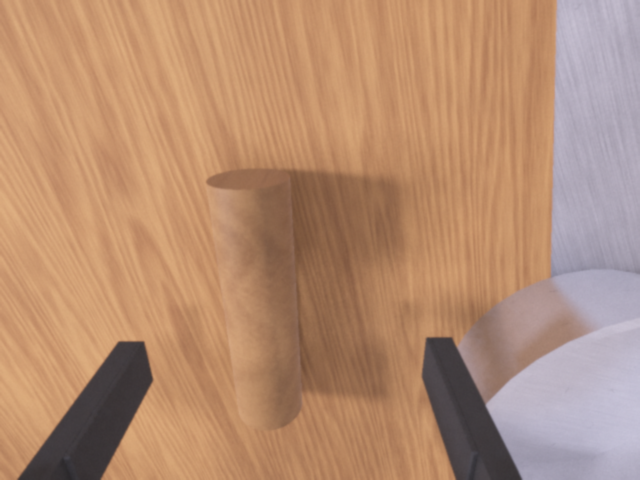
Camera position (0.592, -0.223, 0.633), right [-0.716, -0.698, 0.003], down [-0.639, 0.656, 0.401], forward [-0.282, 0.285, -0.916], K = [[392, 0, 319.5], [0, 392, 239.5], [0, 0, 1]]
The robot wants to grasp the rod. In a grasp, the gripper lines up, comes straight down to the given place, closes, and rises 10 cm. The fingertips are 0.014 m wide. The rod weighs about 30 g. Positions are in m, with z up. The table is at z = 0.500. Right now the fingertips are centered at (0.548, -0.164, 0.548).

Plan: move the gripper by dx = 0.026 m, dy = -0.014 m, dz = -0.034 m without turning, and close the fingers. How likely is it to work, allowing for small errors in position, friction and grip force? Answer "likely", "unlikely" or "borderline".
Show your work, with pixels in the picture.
Open fingertips: (149, 218) and (379, 215)
Their height above the table: 0.014 m
Way in: clear.
The fingers overlap it by 0.012 m from their tips.
Width at the pads: 0.025 m
Once gripped, the pads press on it about 5° from head-on.
Weight: about 30 g
Center of mass: (261, 306), 0.035 m horizontally from the middle of where it's gripped
The pads can hold that.
Answer: likely
